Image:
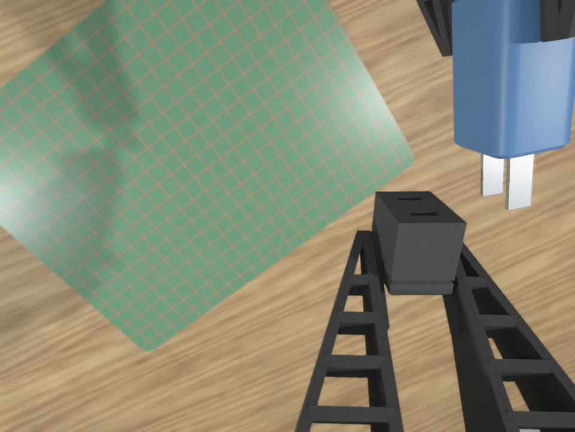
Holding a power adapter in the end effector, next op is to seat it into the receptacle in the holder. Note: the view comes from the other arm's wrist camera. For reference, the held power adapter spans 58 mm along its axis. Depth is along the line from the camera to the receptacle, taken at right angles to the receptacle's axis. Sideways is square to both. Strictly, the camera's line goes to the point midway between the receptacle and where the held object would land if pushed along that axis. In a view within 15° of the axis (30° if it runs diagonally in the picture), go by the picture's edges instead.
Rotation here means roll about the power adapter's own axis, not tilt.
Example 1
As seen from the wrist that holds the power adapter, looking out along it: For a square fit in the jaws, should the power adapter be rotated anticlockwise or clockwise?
anticlockwise

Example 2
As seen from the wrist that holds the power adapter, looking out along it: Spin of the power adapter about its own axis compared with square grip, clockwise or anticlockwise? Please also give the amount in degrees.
clockwise, 10 degrees

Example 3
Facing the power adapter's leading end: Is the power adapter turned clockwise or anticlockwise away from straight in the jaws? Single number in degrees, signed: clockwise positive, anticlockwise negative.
-10

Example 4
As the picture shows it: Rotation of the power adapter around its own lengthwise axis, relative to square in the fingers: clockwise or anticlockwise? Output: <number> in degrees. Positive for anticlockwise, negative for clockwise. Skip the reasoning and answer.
-10

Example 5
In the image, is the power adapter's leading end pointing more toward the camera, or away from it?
away
